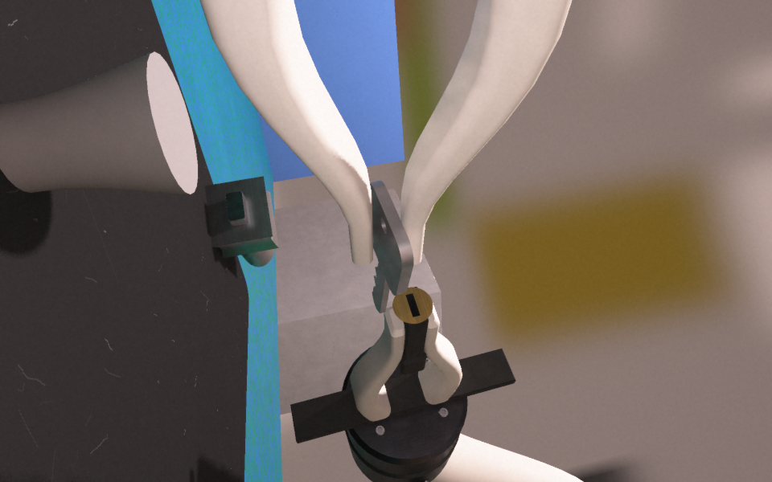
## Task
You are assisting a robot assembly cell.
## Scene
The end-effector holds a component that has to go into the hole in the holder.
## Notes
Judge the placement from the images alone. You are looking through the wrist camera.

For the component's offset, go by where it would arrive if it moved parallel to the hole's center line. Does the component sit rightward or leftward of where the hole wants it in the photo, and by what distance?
Leftward, 12 mm
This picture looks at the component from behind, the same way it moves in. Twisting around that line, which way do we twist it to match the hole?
Clockwise.
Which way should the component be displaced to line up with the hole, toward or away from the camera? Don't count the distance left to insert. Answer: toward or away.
away
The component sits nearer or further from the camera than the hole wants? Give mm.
Nearer, 4 mm.
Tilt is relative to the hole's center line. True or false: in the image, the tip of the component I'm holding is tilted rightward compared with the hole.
False
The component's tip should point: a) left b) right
b
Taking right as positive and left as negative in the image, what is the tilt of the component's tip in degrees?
-4°
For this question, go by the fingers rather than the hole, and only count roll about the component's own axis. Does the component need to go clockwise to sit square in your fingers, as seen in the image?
Yes
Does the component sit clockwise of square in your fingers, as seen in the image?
No
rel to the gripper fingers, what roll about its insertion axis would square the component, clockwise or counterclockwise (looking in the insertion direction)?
clockwise
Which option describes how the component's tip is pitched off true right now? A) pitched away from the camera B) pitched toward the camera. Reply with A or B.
A
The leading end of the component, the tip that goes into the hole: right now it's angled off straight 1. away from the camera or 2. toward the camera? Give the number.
1
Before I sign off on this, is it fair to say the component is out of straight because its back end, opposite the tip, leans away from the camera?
No
